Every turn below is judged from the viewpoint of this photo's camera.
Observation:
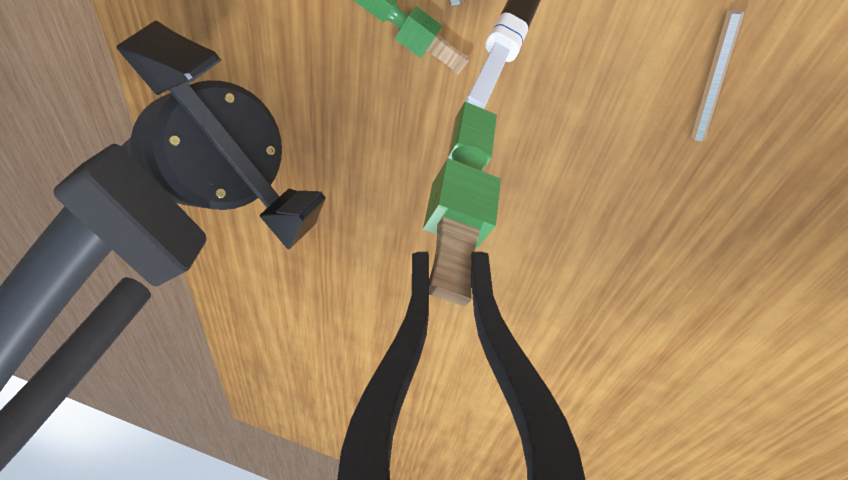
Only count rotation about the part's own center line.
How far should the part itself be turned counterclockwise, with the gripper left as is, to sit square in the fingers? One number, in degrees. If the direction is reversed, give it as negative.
21
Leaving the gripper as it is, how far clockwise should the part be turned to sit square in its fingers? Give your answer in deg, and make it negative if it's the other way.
-21
